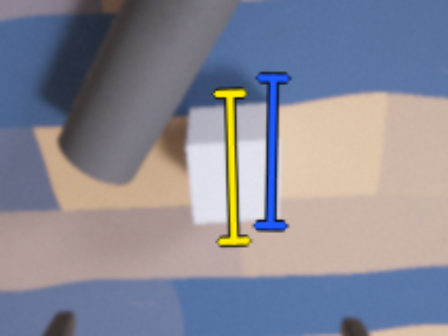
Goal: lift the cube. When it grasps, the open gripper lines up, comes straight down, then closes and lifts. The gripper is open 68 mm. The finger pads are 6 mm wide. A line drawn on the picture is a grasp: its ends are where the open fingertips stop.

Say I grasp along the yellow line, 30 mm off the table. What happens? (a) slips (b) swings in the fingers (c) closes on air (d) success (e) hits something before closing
d
